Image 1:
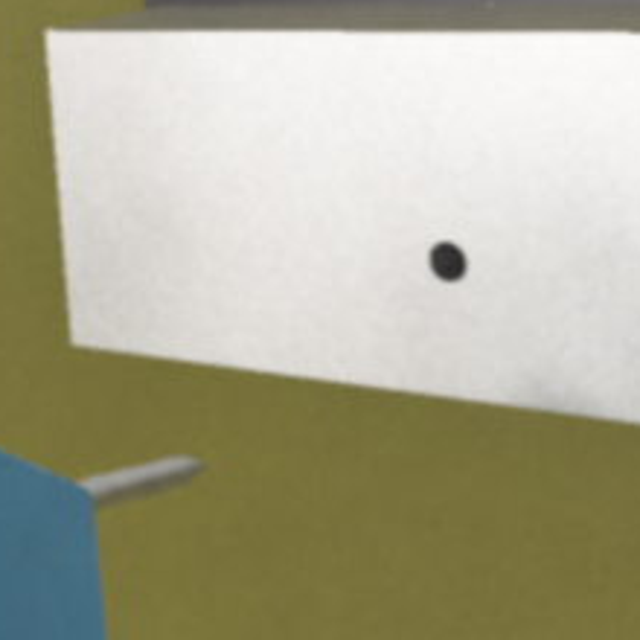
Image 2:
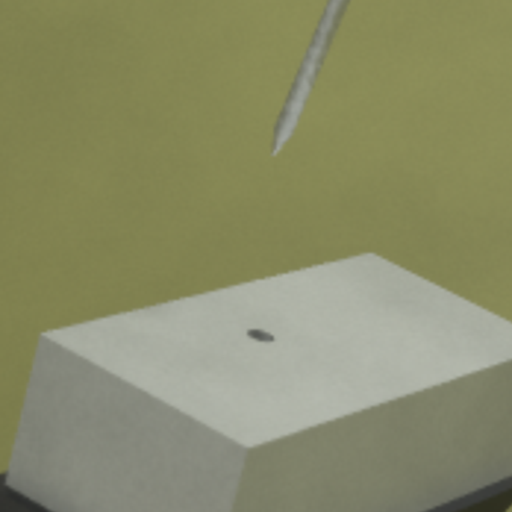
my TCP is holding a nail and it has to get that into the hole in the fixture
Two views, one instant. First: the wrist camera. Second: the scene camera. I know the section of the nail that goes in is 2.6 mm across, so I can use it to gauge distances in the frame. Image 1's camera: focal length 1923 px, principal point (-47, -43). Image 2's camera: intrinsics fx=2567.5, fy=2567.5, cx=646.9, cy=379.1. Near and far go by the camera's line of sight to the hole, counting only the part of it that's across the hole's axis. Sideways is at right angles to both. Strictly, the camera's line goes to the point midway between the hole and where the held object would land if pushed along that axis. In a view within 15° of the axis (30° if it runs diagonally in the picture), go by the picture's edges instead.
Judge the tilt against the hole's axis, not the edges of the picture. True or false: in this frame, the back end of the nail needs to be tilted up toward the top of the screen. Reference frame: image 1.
False
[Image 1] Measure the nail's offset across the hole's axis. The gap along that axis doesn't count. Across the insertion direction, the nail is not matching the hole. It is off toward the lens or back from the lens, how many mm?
Back from the lens, 20.7 mm.
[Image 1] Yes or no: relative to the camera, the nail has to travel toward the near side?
Yes
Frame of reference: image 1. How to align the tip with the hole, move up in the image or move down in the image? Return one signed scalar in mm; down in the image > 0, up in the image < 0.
-5.4
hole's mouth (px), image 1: (447, 262)
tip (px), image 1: (204, 464)
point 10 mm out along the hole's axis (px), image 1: (392, 289)
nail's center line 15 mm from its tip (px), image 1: (99, 492)
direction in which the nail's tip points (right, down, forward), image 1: [0.65, 0.05, 0.76]
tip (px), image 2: (272, 154)
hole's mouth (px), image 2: (260, 335)
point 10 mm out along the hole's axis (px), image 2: (280, 263)
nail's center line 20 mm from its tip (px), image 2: (329, 22)
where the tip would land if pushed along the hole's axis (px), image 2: (242, 270)
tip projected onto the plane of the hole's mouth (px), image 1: (305, 408)
